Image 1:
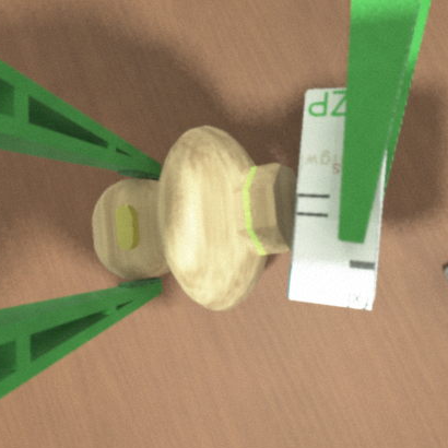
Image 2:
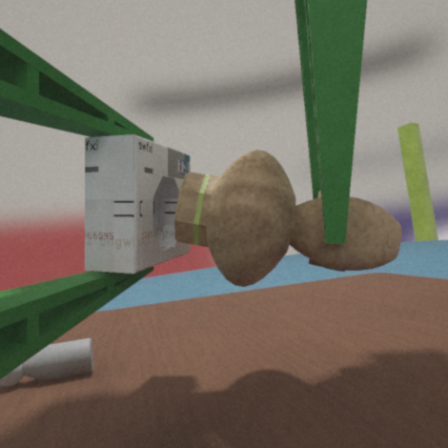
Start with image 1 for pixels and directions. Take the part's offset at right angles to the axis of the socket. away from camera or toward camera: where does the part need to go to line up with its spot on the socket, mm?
away from camera, 2 mm
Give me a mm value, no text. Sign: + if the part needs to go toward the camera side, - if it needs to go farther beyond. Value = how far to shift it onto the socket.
-2
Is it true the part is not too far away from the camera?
Yes
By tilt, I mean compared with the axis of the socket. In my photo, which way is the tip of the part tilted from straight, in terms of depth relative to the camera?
Toward the camera
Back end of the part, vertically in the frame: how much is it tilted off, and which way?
11°, down
